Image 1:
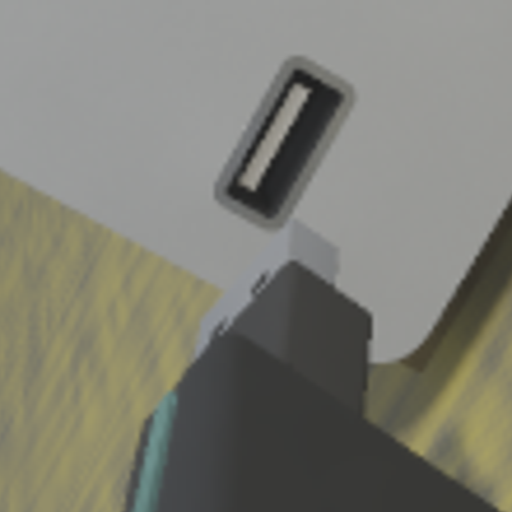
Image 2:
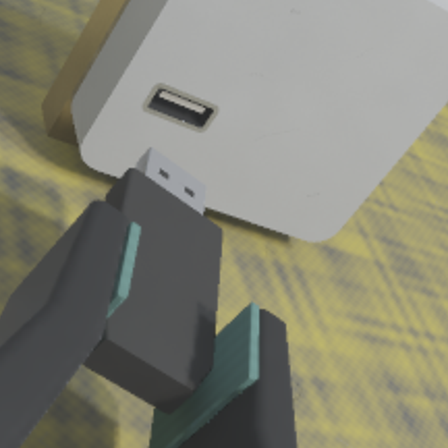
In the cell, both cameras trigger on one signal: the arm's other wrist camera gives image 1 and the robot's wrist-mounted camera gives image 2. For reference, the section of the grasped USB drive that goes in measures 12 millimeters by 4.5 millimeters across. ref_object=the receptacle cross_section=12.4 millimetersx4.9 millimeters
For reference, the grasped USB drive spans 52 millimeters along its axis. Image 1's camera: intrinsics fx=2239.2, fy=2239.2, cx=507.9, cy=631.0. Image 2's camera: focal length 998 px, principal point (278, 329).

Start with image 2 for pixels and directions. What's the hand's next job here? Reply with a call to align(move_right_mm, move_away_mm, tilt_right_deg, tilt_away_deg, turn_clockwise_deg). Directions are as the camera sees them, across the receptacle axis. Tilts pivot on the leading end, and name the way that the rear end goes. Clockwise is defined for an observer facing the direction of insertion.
align(5.2, 4.4, 13, 13, -7)
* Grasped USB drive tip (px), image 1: (269, 284)
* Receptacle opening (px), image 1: (284, 144)
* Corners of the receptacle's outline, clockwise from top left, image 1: (295, 65), (345, 95), (273, 221), (223, 193)
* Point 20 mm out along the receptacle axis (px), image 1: (305, 197)
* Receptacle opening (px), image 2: (181, 108)
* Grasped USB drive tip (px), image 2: (171, 174)
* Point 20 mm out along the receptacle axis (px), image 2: (203, 176)
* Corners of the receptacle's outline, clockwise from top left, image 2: (159, 87), (214, 109), (201, 128), (146, 107)
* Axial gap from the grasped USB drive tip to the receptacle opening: 22.2 mm
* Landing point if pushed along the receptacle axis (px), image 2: (148, 98)
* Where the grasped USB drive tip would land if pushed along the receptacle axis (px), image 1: (250, 216)
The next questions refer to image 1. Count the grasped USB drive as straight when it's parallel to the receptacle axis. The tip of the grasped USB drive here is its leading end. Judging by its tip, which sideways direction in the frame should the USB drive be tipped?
Left
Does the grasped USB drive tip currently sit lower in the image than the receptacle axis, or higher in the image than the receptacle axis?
Lower
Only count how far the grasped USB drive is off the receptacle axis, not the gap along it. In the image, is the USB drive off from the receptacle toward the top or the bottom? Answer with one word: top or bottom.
bottom
